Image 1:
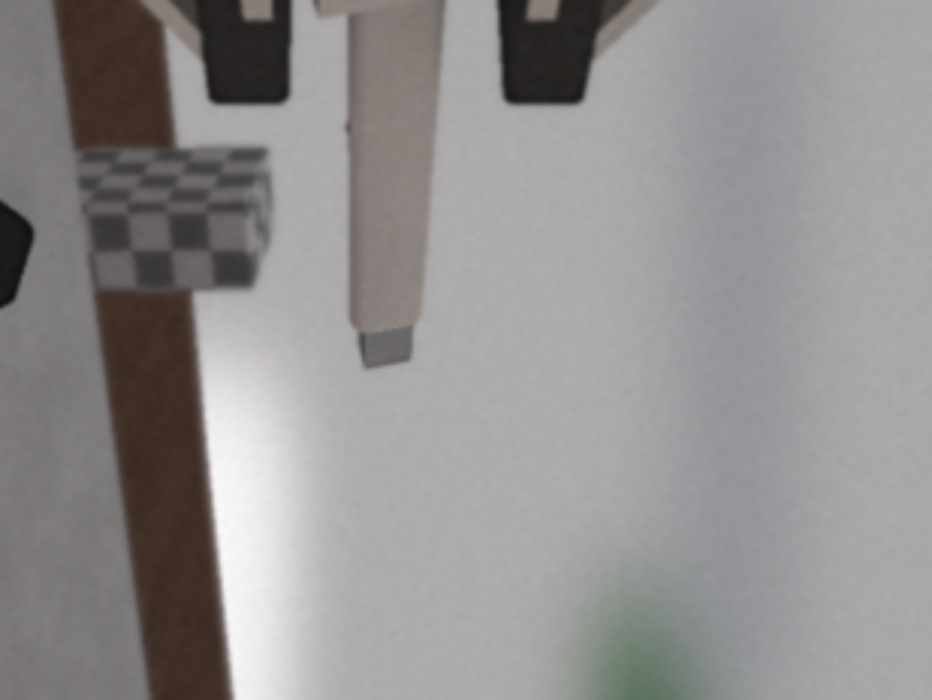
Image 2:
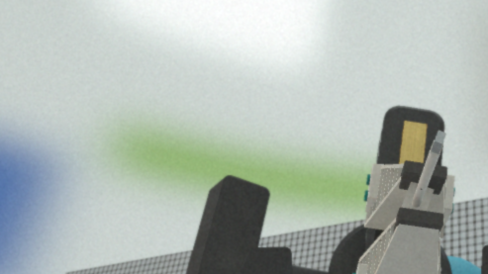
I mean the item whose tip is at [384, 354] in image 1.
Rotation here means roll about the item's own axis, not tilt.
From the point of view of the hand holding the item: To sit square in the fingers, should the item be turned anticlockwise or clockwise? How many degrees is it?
Clockwise, 13°
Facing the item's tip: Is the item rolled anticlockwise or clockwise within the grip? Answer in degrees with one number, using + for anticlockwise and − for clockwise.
-13
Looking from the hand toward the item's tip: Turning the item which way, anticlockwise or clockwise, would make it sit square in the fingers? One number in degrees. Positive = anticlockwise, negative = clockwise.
-13
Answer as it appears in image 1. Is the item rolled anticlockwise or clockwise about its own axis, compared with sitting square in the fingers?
Anticlockwise
